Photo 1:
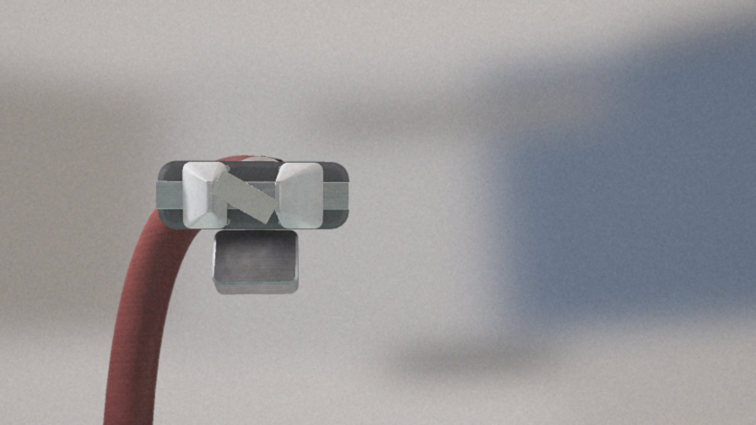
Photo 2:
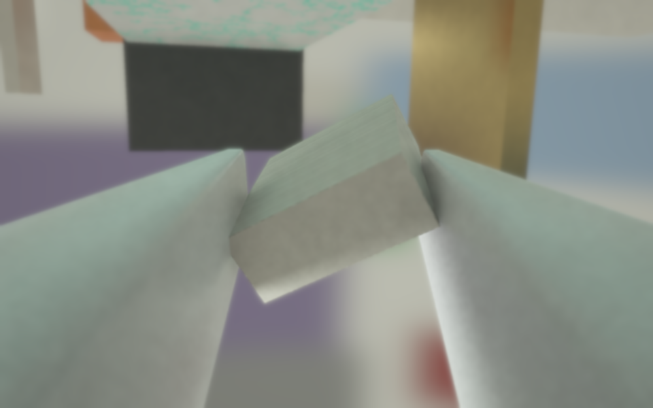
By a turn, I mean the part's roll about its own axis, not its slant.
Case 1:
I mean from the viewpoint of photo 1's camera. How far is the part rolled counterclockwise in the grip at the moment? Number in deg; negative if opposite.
-29
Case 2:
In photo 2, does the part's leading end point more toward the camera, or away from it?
away
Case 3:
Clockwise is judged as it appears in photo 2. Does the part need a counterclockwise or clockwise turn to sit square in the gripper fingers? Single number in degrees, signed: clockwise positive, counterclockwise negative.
29
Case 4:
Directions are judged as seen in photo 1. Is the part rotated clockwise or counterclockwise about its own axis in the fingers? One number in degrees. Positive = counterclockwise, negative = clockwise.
-29
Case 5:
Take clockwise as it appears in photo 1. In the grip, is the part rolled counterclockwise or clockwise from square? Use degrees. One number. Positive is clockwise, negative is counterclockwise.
29
